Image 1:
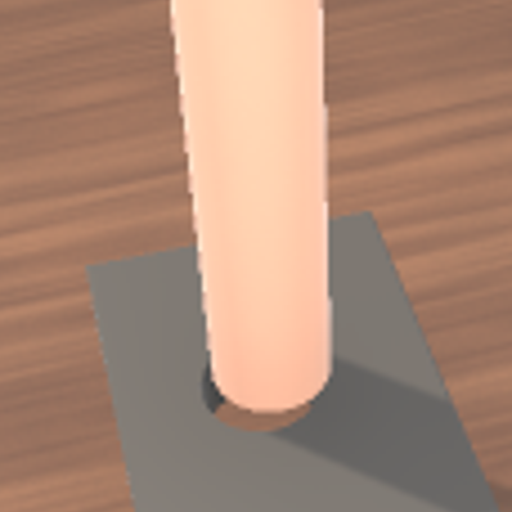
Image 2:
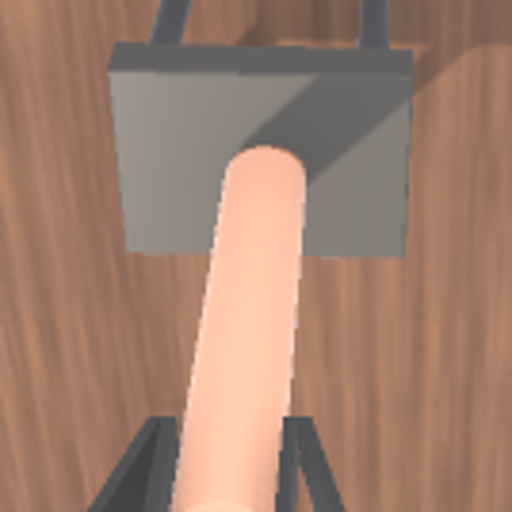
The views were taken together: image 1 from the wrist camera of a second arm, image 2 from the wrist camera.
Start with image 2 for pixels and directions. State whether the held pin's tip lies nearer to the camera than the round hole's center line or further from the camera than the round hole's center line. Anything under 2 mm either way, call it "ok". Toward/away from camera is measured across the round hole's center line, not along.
ok
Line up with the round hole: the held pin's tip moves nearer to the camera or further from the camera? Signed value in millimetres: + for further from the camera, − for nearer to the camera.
1.2
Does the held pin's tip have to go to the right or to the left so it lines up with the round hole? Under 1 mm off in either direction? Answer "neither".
neither
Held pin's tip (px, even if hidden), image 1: (271, 372)
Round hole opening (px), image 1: (260, 384)
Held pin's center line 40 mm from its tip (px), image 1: (249, 48)
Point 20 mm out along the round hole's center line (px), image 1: (249, 242)
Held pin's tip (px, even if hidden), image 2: (266, 177)
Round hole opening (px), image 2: (267, 178)
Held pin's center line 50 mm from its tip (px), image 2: (236, 425)
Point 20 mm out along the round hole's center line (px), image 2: (257, 263)
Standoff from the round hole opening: 1.4 mm
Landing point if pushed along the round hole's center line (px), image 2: (266, 171)
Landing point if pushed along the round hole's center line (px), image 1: (272, 381)
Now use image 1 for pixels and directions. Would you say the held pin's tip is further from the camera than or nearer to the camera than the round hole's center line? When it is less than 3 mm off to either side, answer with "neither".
neither
